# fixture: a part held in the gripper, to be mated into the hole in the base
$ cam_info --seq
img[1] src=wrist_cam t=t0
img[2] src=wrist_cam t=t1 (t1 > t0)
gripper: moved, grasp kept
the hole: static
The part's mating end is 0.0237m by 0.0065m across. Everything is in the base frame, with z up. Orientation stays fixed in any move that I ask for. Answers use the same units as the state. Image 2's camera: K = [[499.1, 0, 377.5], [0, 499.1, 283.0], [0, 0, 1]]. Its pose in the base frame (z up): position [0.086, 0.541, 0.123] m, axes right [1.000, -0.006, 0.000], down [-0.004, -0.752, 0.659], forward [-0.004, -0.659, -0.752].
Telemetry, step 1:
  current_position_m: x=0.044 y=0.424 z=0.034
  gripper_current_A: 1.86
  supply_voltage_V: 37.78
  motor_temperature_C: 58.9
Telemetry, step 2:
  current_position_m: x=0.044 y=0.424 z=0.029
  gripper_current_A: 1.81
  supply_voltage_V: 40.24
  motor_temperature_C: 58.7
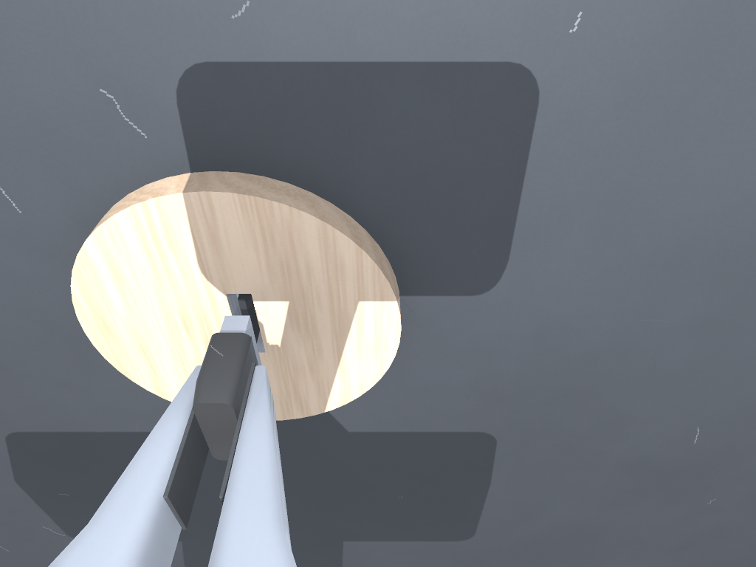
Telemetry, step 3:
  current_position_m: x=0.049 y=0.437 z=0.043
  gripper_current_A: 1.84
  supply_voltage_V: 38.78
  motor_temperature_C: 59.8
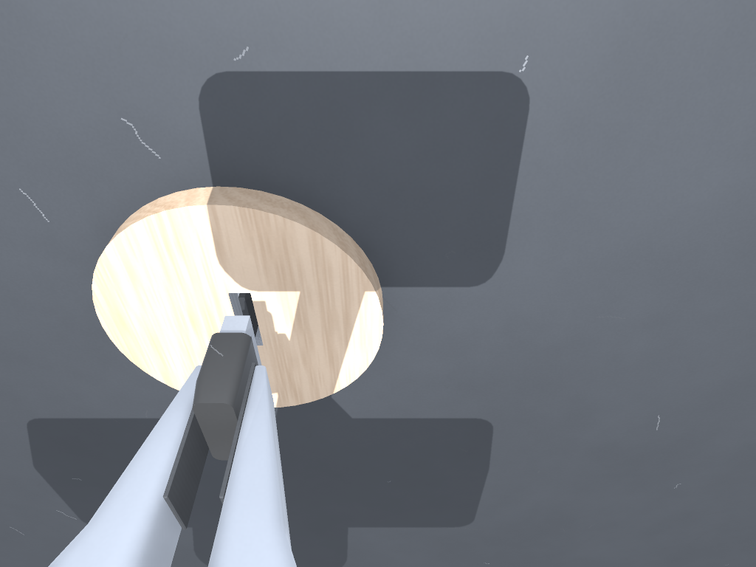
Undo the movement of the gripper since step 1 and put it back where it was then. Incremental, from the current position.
x=-0.005 y=-0.013 z=-0.009
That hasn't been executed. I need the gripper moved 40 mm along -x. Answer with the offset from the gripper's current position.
x=-0.040 y=0.000 z=0.000
